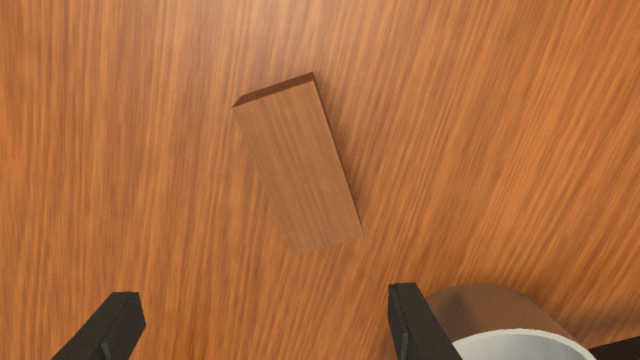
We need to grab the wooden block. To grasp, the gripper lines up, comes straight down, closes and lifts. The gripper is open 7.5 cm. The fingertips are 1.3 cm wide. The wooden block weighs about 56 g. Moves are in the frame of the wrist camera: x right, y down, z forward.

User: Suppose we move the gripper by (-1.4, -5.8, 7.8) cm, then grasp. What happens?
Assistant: A finger hits the wooden block on the way in.

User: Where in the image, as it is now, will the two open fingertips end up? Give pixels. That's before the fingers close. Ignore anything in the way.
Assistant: (181, 143) and (333, 138)

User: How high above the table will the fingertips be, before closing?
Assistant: 1.5 cm

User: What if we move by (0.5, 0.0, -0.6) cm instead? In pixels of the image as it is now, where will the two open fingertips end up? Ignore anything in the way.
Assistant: (150, 315) and (407, 306)

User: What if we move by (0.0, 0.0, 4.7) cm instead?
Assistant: (191, 274) and (370, 268)

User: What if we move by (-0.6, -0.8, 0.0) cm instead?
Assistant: (124, 281) and (369, 273)

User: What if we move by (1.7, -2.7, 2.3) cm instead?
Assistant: (217, 215) and (423, 208)

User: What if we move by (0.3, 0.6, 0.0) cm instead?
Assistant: (151, 327) and (396, 319)

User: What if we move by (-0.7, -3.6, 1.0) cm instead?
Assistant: (133, 189) and (360, 182)

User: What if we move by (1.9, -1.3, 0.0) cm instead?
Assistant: (206, 266) and (450, 258)
